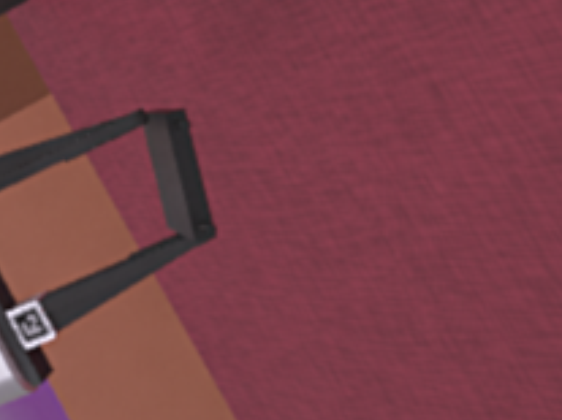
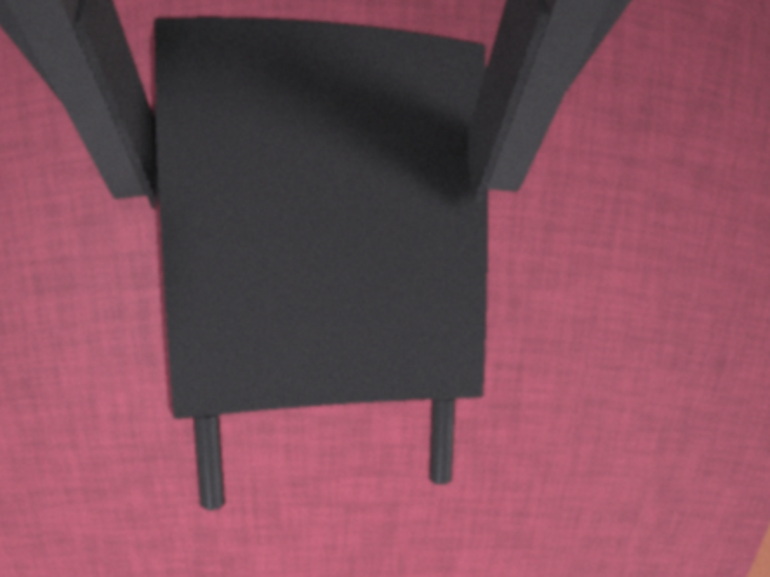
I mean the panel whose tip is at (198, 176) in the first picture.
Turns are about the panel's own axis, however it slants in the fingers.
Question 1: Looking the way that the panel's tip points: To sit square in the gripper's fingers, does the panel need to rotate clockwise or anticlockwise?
Clockwise

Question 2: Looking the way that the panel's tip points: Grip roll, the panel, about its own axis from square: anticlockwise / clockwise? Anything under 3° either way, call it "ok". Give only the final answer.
Anticlockwise
